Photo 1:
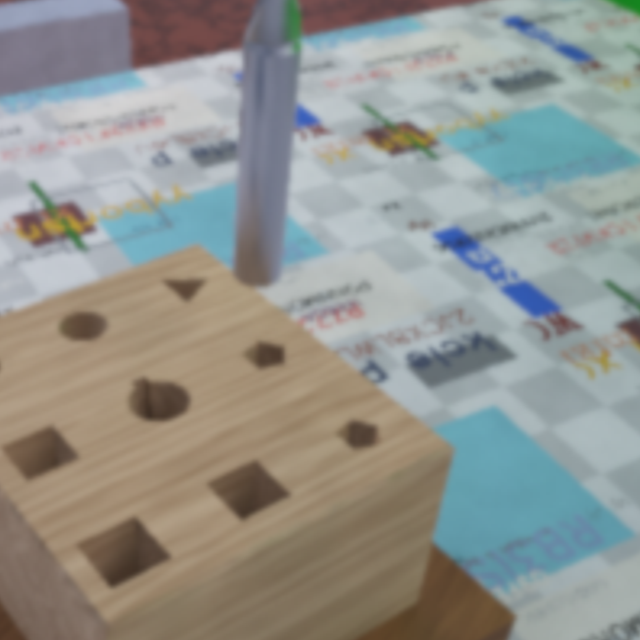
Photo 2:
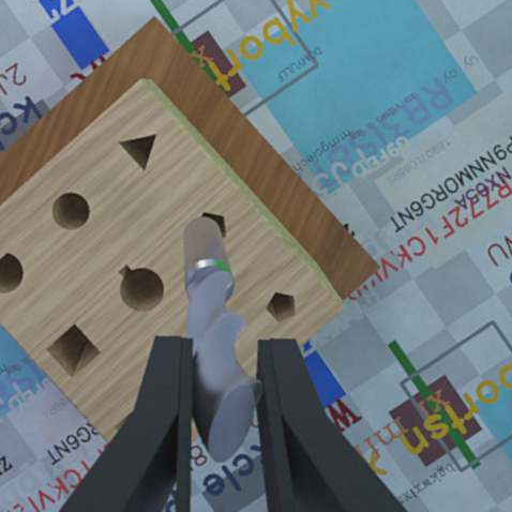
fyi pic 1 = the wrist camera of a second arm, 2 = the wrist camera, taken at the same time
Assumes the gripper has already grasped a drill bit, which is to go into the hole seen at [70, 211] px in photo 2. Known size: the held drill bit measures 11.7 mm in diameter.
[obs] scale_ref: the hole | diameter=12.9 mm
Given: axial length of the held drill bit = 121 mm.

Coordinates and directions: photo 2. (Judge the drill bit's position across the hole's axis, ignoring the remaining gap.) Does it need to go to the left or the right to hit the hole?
left
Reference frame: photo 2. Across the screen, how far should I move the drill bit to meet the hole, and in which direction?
44 mm to the left
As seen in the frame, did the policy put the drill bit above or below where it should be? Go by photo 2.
Below
